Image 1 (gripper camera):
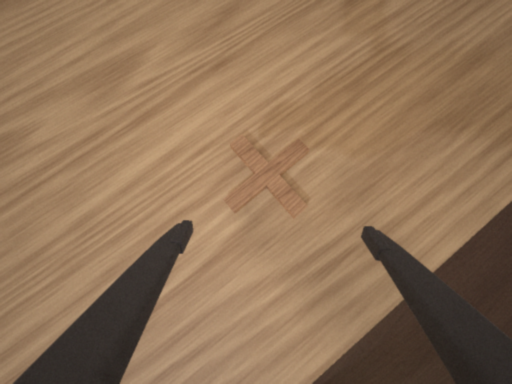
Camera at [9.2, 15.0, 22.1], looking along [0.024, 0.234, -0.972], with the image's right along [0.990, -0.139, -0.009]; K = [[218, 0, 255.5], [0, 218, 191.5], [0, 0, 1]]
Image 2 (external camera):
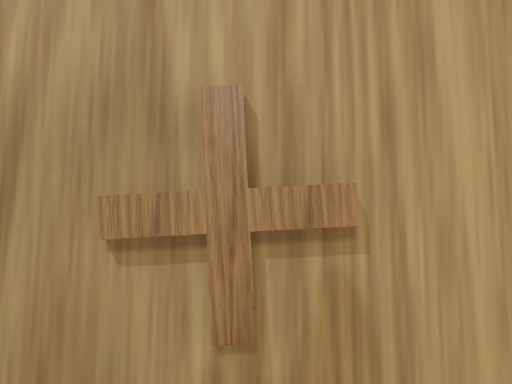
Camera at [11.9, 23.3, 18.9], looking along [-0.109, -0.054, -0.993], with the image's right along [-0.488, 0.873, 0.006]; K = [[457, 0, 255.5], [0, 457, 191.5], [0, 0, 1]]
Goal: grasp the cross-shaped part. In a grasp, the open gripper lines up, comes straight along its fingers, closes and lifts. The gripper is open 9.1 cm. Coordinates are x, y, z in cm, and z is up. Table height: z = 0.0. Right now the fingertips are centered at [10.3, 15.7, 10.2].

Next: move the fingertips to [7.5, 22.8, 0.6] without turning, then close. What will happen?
A finger hits the cross-shaped part on the way in.

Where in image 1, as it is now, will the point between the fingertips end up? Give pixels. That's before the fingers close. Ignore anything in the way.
[231, 170]

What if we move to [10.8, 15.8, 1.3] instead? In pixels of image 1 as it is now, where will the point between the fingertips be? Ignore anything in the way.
[274, 232]

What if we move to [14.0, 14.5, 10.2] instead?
[349, 239]

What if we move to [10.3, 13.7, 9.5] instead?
[281, 265]

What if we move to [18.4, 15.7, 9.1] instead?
[409, 210]

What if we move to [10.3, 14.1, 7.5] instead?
[276, 255]

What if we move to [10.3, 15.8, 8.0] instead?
[273, 229]

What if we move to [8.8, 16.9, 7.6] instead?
[249, 215]
